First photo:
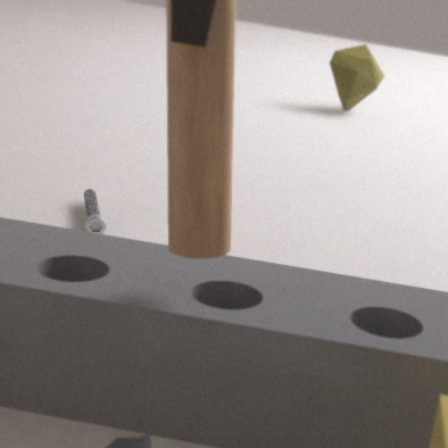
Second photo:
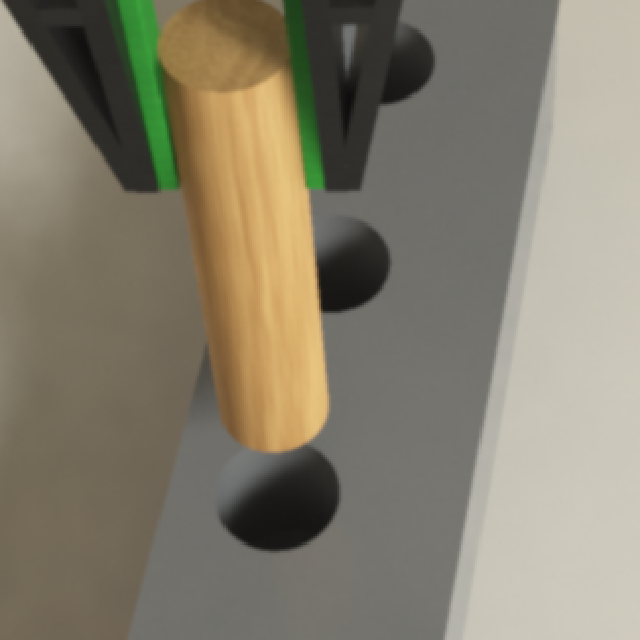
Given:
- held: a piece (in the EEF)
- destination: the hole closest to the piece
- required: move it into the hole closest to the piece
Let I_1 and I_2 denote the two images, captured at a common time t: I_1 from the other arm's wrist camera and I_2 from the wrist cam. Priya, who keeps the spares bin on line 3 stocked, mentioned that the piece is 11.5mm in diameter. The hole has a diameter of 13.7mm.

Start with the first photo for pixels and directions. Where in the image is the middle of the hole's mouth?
[227, 294]
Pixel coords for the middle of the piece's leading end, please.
[199, 247]
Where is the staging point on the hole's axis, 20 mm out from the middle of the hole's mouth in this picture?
[236, 193]
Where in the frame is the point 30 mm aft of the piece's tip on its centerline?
[200, 84]
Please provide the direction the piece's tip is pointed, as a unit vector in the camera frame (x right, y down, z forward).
[-0.05, 0.93, 0.37]
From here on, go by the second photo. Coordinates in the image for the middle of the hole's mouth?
[277, 494]
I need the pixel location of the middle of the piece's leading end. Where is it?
[274, 406]
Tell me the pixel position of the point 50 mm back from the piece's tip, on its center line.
[231, 85]
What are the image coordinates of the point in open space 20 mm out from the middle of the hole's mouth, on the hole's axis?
[262, 401]
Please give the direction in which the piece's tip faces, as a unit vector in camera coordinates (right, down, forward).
[0.02, 0.60, 0.80]
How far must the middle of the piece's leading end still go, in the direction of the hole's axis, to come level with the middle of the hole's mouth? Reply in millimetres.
9 mm
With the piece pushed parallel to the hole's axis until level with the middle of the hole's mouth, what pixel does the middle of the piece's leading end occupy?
[280, 446]
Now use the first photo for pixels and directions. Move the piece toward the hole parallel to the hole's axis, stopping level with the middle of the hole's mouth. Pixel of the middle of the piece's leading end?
[196, 291]
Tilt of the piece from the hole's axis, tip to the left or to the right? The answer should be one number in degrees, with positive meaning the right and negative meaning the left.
4
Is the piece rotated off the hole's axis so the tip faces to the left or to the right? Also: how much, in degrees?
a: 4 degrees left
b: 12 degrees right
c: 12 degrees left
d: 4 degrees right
d
